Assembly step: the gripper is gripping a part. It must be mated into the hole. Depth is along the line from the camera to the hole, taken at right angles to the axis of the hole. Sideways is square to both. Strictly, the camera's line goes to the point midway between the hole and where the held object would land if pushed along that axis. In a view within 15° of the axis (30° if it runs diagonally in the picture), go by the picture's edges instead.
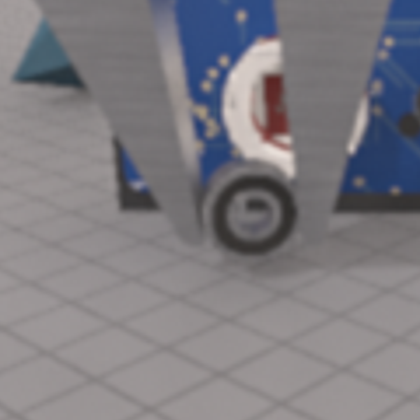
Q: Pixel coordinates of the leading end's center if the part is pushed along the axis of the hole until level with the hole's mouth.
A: (265, 168)
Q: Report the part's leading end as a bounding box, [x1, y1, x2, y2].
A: [199, 157, 297, 251]
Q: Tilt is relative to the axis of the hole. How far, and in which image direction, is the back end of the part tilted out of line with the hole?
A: 15° to the right
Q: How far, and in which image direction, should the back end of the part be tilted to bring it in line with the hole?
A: 15° to the left
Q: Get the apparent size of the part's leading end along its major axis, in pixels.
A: 99 px
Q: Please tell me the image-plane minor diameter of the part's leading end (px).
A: 92 px
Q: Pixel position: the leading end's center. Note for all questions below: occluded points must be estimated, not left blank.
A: (249, 205)
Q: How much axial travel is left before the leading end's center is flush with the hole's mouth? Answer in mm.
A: Unclear from this far: roughly 7 to 30 mm. A closer look would help.
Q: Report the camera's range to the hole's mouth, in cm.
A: 22.4 cm
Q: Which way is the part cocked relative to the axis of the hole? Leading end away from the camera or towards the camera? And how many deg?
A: Can't tell exactly from this view: probably between 10° towards and 18° away. I'd look again from closer, or from another side.
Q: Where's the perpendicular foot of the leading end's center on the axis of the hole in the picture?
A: (282, 141)
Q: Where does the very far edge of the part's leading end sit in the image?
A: (232, 249)
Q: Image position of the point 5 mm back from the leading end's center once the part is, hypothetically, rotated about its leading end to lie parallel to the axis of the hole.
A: (245, 213)
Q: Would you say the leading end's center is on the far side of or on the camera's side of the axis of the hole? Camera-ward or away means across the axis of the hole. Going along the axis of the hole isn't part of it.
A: Far side
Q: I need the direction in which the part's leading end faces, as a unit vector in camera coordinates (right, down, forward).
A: [-0.27, -0.30, 0.91]
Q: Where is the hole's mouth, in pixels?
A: (294, 110)
